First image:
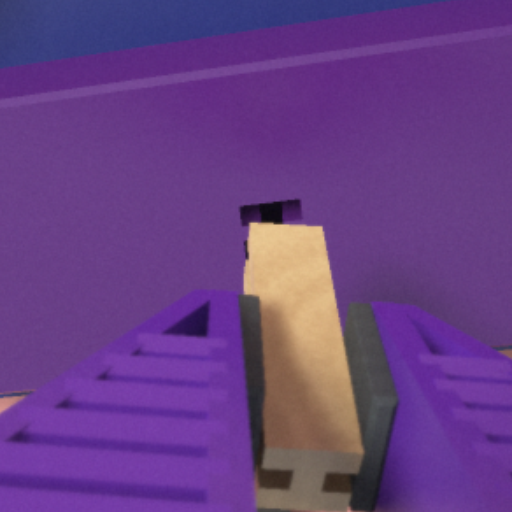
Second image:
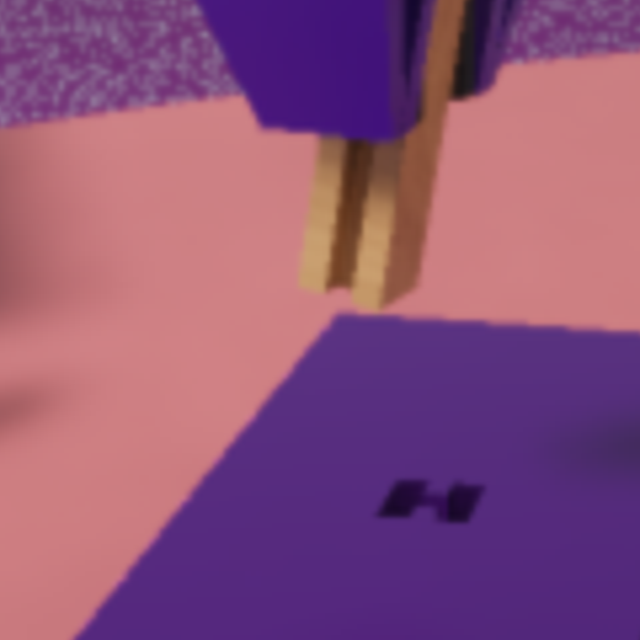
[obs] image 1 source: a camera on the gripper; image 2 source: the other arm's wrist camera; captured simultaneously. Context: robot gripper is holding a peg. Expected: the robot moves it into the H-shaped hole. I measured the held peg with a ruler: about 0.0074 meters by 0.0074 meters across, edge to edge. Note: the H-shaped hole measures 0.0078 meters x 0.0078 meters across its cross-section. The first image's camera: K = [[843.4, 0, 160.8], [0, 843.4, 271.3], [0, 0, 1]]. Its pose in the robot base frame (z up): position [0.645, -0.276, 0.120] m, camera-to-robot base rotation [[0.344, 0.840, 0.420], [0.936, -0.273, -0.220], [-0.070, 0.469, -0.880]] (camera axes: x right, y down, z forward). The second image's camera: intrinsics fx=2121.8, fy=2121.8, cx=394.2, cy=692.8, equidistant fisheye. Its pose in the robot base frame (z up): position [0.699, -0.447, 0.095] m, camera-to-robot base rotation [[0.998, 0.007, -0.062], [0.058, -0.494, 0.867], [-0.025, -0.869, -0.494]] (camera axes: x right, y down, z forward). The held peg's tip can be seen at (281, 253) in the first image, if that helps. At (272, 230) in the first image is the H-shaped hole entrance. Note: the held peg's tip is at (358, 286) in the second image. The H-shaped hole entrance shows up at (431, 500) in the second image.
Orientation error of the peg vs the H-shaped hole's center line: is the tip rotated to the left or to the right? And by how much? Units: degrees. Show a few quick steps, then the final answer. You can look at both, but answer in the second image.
Tip at (358, 286)
10 mm back along its center line: (375, 172)
If it were straight, that would be at (354, 169)
The difference has a component of 21.3 px to the right
At about 12.53 px/mm, that's 21.3 / 12.53 = 1.7 mm
Its tail end leans asin(1.7 / 10) = 10° that way, so its tip points to the left
Answer: 10° left
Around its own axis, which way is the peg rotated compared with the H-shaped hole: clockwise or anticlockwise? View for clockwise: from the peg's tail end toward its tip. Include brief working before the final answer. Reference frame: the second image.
Across its tip, its midline runs from (319, 274) to (398, 299)
Matched to the H-shaped hole, that would run from (315, 276) to (401, 296)
So it's rolled about 12° clockwise
Answer: Clockwise
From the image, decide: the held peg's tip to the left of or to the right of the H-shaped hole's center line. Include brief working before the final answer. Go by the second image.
Tip at (358, 286), H-shaped hole at (431, 500)
Gap along the axis ≈ 18.4 mm
Pushed straight in, it lands at (365, 491)
Its miss has a component of 66.0 px to the left
Scale that way ≈ 11.81 px/mm
Offset = 66.0 / 11.81 = 5.6 mm
Answer: Left
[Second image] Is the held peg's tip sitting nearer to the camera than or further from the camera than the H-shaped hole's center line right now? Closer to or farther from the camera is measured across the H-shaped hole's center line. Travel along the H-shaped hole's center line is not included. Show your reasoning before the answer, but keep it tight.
The second image: tip at (358, 286), H-shaped hole at (431, 500)
The first image: tip at (281, 253), H-shaped hole at (272, 230)
Let g be the gap along the axis, d the offset away from the second image's camera, and s the offset to the right in the second image
s ≈ -5.6 mm
In the second image it looks 17.6 mm out along the axis: 0.91 g + 0.41 d + 0.01 s = 17.6
In the first image it looks 0.7 mm across the axis (right is positive): 0.97 d + 0.26 s = 0.7
Solving: g = 18.4 mm, d = 2.2 mm
Answer: Further
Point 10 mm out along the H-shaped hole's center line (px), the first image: (276, 266)
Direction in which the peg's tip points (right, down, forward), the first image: [0.04, -0.62, 0.79]
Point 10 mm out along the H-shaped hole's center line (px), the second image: (429, 390)
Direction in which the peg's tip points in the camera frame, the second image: [-0.15, 0.84, 0.53]
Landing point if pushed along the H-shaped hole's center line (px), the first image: (273, 186)
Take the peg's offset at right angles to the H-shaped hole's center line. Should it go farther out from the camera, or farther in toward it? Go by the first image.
Farther out from the camera, 6.0 mm.
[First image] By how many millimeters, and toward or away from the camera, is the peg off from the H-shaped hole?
6.0 mm toward the camera.
